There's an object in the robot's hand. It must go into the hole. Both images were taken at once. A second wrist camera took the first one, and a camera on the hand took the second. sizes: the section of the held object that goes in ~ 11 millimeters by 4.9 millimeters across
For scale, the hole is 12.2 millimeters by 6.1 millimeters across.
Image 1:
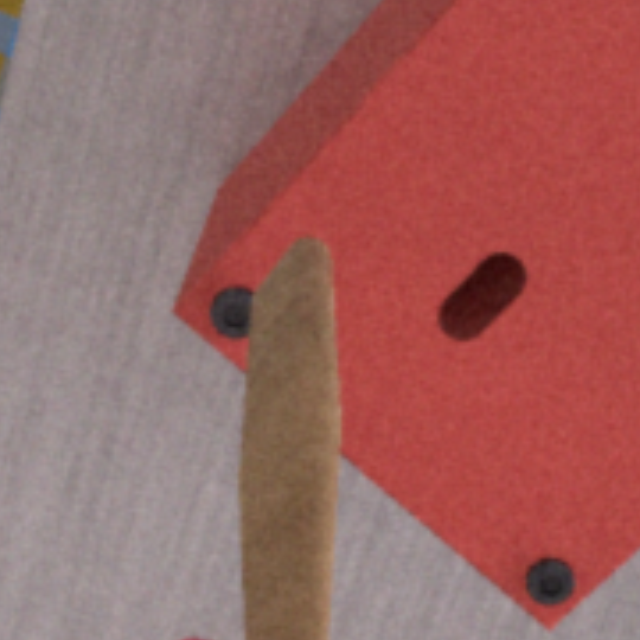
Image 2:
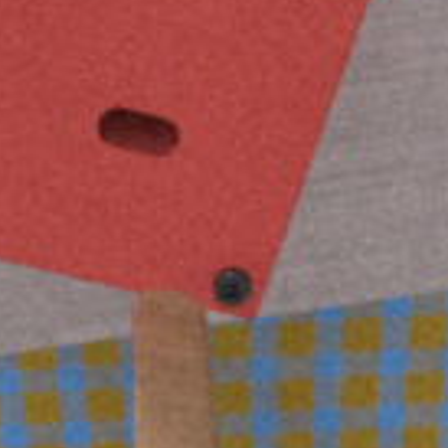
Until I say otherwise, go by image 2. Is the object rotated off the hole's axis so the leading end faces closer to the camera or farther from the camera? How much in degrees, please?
farther, 3 degrees
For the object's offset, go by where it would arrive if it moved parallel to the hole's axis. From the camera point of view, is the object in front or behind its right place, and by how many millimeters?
Behind, 22.0 mm
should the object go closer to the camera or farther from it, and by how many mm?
closer to the camera, 22.0 mm
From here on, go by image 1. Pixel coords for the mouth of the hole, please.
(482, 297)
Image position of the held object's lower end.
(291, 269)
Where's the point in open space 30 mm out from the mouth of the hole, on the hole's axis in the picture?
(498, 386)
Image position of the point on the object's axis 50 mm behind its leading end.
(289, 454)
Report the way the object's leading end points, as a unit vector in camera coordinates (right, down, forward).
[0.00, -0.46, 0.89]
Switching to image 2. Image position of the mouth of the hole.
(138, 132)
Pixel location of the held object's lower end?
(169, 298)
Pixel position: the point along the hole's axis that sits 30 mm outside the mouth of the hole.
(139, 224)
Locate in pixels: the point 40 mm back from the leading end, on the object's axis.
(176, 435)
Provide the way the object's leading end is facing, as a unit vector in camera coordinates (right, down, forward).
[0.00, -0.59, 0.81]
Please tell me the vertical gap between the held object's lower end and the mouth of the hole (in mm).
9.5 mm
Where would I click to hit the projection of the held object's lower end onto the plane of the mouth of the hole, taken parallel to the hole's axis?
(167, 269)
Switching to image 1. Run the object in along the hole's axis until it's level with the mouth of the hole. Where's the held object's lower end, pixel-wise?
(295, 246)
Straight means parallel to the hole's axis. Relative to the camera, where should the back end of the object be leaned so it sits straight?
Toward the camera
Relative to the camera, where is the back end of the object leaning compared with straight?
Away from the camera
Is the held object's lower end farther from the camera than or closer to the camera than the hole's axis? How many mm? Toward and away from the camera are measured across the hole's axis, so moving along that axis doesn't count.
closer, 6.5 mm
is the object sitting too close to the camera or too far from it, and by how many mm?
too close to the camera, 6.5 mm
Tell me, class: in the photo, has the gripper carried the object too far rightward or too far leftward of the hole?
It has carried it too far leftward.
